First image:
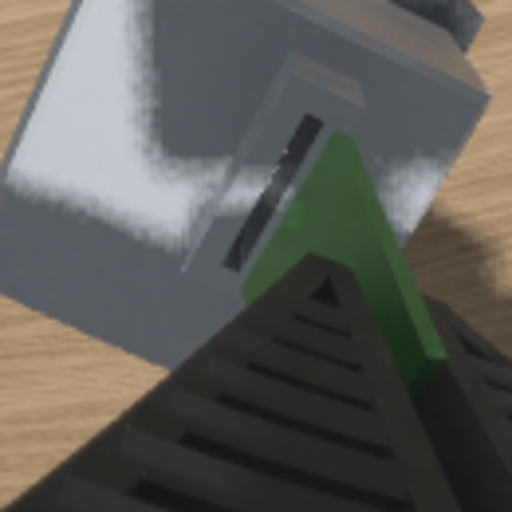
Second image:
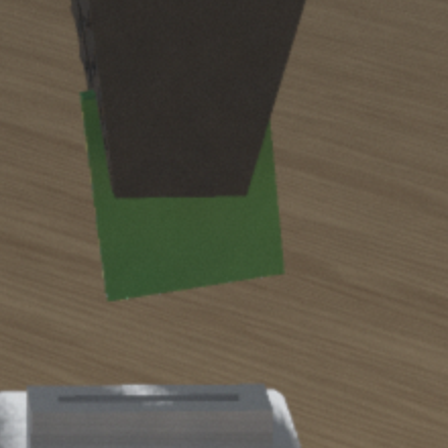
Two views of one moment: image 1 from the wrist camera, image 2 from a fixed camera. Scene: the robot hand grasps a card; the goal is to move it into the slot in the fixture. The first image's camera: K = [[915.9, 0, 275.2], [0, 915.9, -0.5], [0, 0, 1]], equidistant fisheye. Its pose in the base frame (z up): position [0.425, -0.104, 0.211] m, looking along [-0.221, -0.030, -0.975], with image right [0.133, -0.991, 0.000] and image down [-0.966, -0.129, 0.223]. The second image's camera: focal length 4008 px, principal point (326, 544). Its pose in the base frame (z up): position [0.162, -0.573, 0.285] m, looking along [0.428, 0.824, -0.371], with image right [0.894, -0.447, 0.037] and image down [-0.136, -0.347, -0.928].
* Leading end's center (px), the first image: (293, 214)
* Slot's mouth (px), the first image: (271, 196)
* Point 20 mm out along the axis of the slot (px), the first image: (270, 272)
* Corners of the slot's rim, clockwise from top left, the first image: (305, 113), (324, 122), (239, 273), (220, 265)
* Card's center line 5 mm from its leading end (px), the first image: (302, 244)
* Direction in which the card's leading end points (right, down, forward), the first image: [-0.18, -0.46, 0.87]
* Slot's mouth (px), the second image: (149, 398)
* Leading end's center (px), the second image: (195, 284)
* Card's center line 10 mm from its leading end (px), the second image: (188, 222)
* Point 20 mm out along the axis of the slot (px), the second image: (152, 256)
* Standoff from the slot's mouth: 16 mm
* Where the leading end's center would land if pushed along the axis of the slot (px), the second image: (192, 397)
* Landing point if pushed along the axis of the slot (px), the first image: (290, 159)
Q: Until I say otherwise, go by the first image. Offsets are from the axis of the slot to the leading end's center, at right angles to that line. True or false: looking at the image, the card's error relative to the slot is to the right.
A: True
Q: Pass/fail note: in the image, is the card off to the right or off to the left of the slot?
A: Off to the right
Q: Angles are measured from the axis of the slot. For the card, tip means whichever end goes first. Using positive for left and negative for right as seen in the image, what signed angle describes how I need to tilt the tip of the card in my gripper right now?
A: -10°
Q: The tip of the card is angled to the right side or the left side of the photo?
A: It is angled to the left side.
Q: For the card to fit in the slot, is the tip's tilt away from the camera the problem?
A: No
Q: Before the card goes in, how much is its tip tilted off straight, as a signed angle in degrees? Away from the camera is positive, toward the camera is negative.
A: -15°
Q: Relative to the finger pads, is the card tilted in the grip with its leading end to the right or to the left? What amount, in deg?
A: 16 degrees left
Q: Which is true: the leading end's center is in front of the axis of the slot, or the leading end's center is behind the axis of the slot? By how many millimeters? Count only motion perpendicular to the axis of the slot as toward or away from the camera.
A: 5 mm in front
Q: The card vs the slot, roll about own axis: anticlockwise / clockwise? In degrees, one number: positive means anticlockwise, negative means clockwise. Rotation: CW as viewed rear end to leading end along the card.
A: 2
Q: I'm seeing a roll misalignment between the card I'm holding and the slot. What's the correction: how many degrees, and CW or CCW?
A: 2° CW
